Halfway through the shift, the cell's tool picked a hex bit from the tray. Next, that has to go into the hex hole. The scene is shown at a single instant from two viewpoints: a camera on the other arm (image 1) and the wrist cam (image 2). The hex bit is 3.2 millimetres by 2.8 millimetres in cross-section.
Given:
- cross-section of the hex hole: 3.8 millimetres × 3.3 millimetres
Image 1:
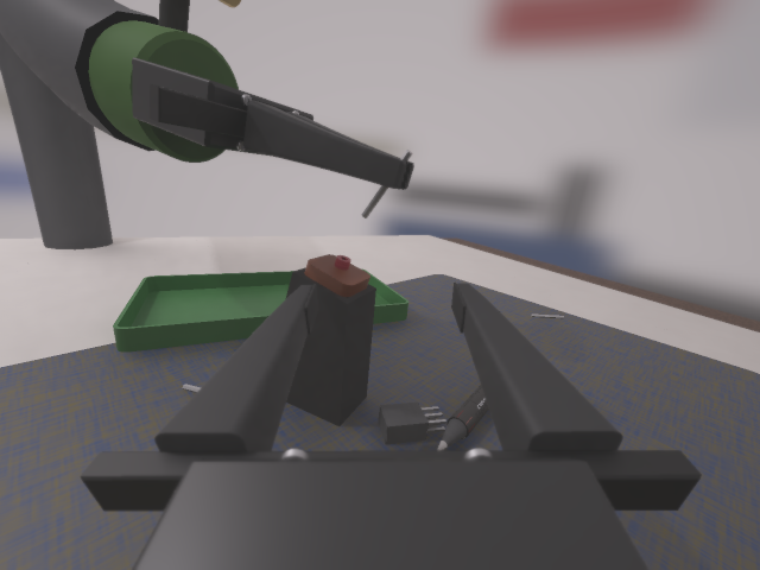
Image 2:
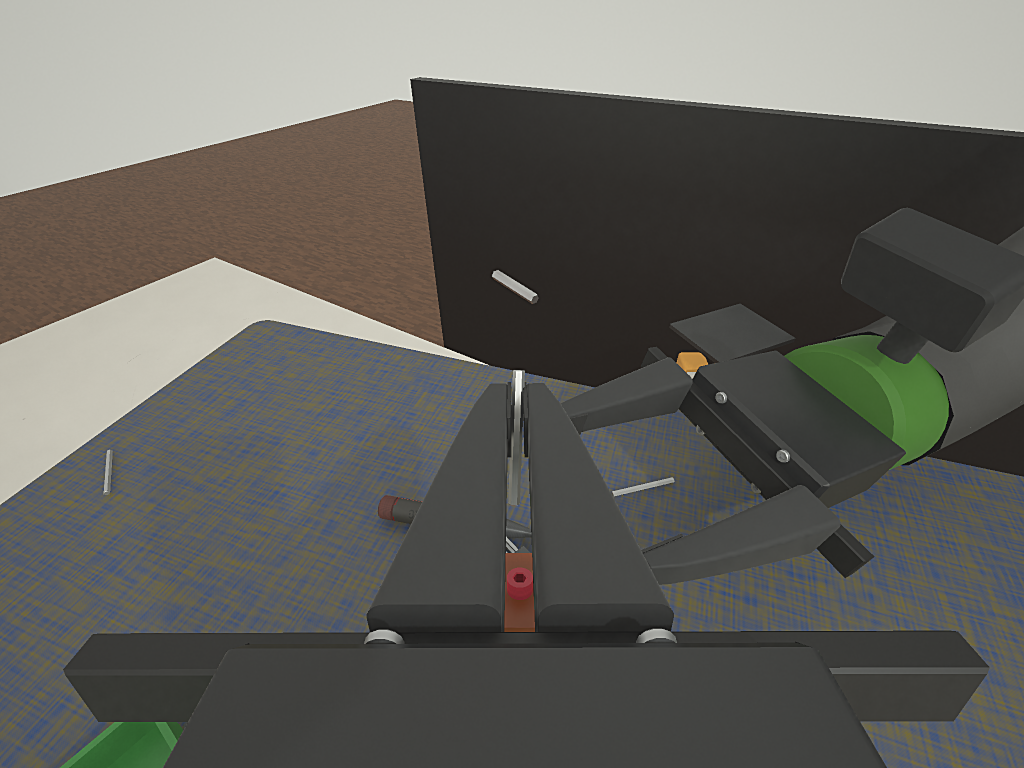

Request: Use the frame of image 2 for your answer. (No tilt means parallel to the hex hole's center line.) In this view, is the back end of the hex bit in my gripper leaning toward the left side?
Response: No

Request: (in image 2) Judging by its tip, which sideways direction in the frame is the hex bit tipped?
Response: Left

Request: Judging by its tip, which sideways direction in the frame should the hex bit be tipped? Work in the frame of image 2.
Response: Right

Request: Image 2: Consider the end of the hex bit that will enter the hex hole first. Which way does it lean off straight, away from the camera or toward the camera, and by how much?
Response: Toward the camera, 19°

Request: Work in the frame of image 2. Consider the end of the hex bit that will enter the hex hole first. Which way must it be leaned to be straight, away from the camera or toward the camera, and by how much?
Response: Away from the camera, 19°

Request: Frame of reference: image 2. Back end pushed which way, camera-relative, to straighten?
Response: Toward the camera.

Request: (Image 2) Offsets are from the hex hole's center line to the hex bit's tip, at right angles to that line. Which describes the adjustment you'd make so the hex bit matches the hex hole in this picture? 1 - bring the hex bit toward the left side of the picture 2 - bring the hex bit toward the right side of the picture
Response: 2

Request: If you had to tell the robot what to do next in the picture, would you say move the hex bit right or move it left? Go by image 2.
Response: I'd say move it right.

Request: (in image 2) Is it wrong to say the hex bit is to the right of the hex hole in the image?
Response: Yes

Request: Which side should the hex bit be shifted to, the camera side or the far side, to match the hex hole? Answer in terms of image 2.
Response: The camera side, 2.7 mm.

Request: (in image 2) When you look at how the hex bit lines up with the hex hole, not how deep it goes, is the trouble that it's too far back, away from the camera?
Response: Yes
